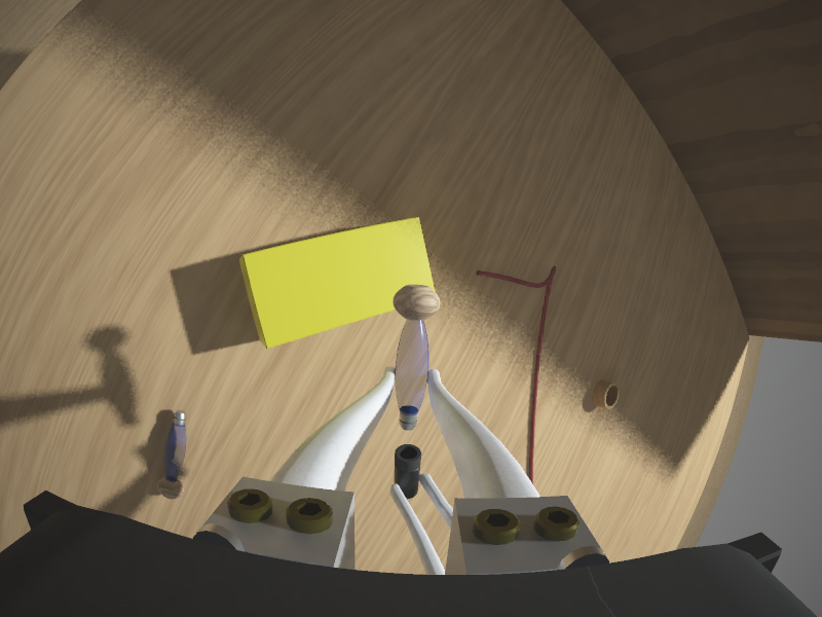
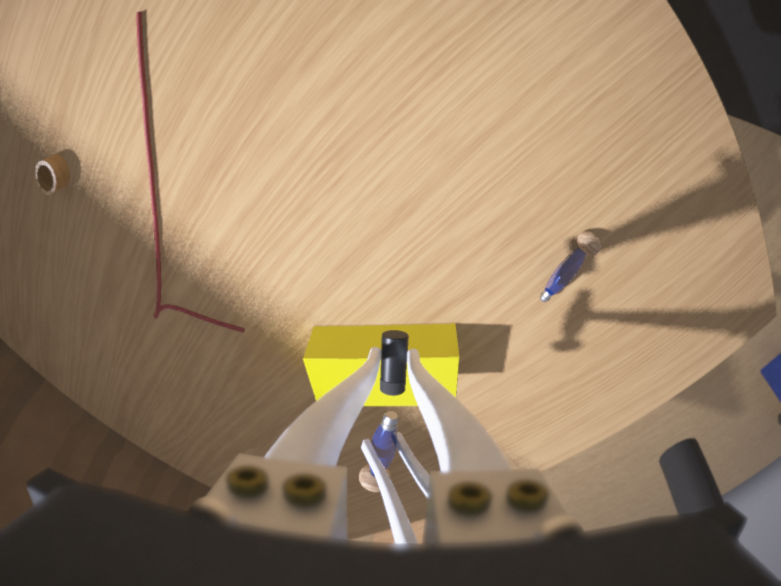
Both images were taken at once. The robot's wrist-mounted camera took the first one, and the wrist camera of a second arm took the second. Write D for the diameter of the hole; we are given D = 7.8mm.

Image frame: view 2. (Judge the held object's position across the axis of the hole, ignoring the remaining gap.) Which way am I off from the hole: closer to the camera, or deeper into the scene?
Deeper into the scene.

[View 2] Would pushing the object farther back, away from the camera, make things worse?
Yes

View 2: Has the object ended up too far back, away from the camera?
Yes

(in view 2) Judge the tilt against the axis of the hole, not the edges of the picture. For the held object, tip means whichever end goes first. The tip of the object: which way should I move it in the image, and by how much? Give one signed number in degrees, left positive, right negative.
8°

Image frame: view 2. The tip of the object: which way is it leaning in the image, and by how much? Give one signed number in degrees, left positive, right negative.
-8°

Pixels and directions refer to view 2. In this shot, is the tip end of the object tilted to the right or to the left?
It's tilted to the right.

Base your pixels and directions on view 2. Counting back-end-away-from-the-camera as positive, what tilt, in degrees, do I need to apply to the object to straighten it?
-13 degrees
